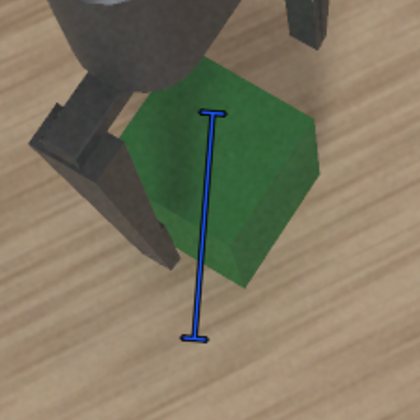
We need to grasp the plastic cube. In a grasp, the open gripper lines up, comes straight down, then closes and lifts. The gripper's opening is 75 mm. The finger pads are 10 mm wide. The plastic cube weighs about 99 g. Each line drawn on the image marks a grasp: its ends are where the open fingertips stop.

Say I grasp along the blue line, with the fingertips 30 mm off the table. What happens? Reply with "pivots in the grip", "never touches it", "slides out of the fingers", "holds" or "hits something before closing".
hits something before closing
